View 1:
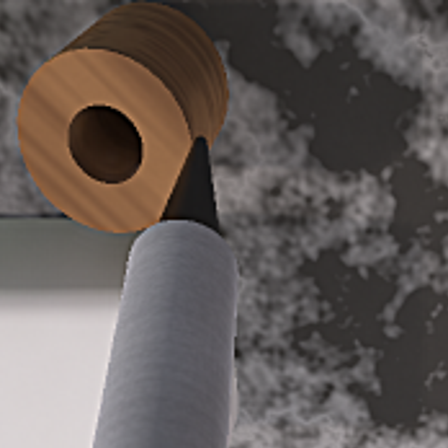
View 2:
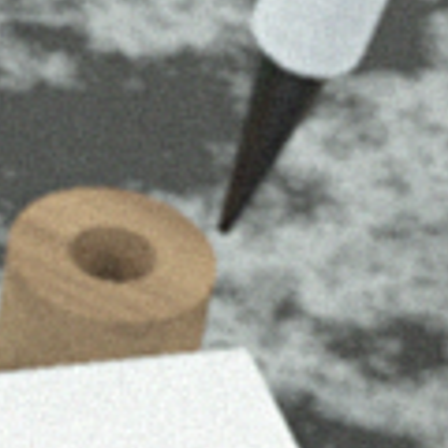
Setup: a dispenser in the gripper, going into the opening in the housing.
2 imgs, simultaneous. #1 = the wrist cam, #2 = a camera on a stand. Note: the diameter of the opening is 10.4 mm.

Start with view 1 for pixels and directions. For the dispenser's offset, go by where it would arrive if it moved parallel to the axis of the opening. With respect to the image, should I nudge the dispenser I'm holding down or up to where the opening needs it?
down
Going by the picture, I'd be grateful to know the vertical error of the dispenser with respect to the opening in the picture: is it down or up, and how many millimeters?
Up, 0.8 mm
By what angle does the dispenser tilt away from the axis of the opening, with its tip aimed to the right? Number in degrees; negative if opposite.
-5
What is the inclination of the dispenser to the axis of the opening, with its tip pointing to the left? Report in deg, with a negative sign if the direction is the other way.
+5
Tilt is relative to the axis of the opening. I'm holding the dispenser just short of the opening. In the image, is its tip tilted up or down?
Up
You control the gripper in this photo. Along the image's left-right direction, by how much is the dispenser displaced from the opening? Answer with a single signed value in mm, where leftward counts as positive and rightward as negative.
-13.5 mm
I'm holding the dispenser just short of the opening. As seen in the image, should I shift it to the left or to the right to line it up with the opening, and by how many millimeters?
To the left, 13.5 mm
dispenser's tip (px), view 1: x=200, y=142
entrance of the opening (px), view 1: x=105, y=145
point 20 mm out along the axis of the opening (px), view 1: x=67, y=191
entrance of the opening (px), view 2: x=112, y=253
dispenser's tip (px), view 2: x=223, y=229
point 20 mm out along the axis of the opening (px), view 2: x=136, y=115
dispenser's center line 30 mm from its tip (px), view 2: x=300, y=50
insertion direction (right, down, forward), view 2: [-0.14, 0.76, 0.63]
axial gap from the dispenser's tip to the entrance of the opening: 0.0014 m
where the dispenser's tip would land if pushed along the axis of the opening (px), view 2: x=222, y=239
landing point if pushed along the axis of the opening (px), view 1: x=202, y=139
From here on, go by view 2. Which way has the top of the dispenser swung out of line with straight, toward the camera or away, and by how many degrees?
Toward the camera, 7°
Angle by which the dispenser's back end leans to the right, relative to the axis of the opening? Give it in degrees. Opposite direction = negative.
+9
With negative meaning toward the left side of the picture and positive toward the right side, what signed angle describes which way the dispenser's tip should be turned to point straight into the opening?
+9°
